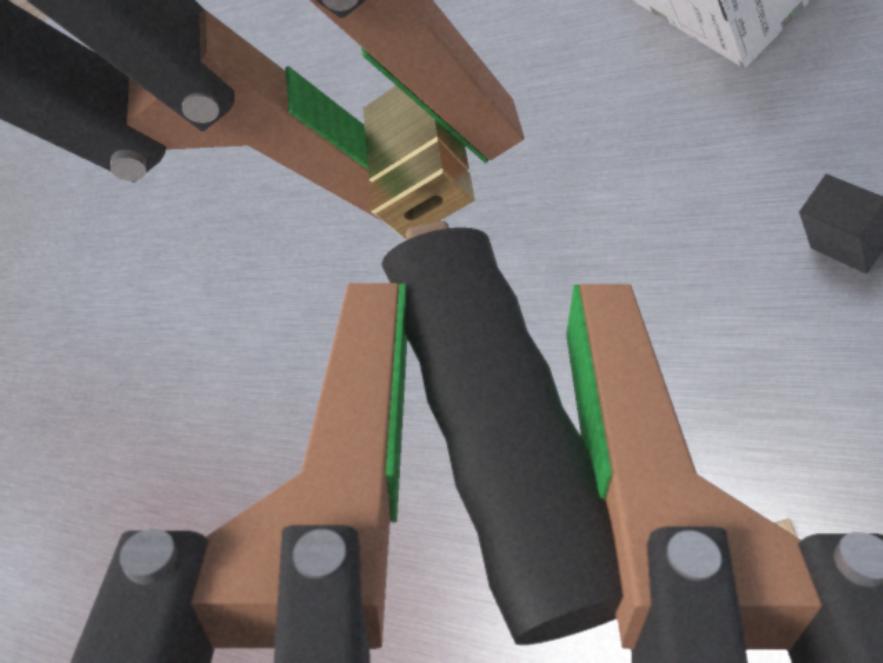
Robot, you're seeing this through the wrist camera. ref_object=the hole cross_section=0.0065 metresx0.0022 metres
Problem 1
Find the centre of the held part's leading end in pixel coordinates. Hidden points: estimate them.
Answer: (426, 228)

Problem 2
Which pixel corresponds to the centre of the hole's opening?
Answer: (423, 208)

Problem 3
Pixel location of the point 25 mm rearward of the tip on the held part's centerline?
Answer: (481, 365)

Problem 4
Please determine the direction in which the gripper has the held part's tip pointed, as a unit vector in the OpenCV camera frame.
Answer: [-0.28, -0.74, 0.61]

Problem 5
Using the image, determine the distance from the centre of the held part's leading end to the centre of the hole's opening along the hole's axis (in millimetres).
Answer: 4

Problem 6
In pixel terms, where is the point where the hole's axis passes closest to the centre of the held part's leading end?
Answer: (426, 228)

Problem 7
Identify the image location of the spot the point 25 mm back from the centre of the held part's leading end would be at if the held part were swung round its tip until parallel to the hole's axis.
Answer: (446, 380)

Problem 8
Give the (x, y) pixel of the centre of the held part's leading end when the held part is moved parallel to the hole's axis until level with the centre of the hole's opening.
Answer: (423, 208)

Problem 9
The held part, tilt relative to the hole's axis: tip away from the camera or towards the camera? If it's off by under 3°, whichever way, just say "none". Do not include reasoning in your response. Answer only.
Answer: away

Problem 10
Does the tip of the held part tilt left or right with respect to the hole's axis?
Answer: left

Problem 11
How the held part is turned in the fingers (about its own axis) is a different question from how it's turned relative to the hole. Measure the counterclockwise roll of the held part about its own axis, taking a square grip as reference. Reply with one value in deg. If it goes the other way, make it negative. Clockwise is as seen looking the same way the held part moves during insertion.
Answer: 1.7

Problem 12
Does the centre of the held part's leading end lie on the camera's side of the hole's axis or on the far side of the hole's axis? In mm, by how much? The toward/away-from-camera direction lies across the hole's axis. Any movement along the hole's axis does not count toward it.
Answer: 0 mm

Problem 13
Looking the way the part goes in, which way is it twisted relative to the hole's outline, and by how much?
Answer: Clockwise, 34.4°
